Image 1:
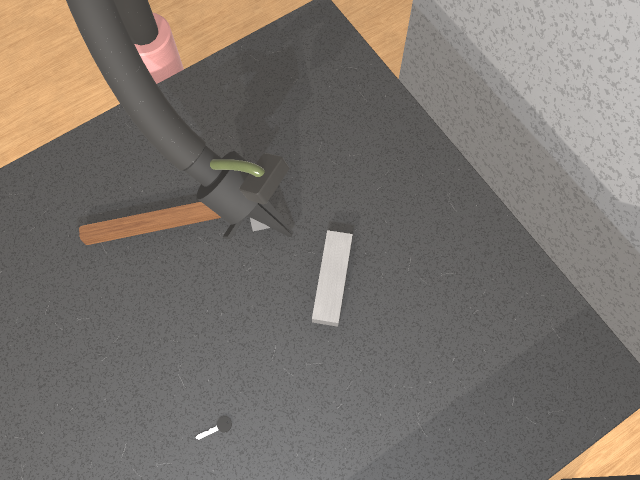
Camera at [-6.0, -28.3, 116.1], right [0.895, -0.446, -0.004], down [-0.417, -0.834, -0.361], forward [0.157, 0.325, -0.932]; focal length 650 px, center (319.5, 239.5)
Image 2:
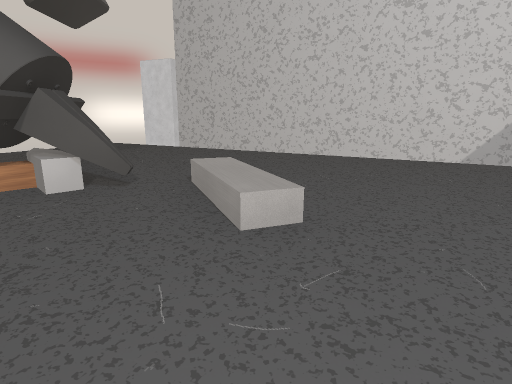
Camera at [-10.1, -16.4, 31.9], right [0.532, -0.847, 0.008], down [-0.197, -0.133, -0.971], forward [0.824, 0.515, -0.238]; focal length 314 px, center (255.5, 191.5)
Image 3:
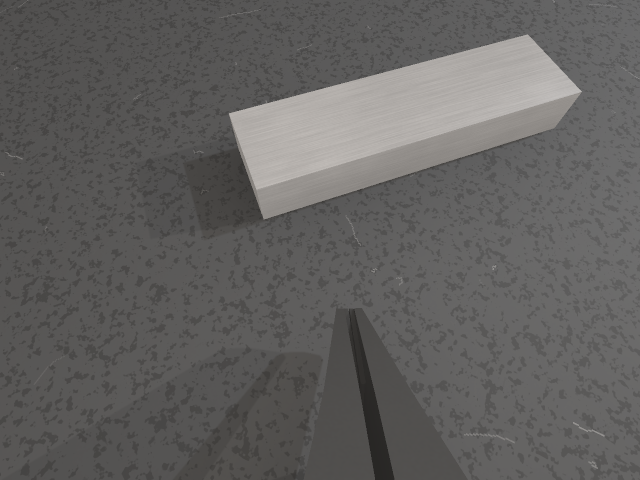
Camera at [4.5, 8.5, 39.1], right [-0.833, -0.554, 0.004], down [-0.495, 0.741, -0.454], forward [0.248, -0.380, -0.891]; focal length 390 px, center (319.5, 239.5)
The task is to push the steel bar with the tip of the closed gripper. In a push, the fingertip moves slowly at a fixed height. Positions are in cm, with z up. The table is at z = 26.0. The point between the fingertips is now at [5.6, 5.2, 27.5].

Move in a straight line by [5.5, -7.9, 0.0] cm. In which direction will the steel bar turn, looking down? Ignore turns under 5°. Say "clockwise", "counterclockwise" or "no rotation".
clockwise

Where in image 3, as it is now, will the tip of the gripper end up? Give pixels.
[336, 91]

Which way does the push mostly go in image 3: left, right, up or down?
up

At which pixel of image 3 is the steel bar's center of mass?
[403, 121]

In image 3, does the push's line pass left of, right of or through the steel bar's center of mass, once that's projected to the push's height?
Left of it
